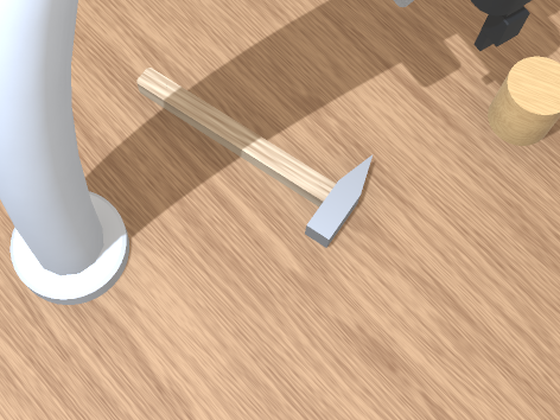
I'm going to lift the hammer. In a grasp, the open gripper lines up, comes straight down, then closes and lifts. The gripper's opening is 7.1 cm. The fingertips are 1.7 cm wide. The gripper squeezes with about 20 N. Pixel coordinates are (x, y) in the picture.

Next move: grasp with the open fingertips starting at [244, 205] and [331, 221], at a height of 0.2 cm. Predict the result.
A finger hits the hammer on the way in.
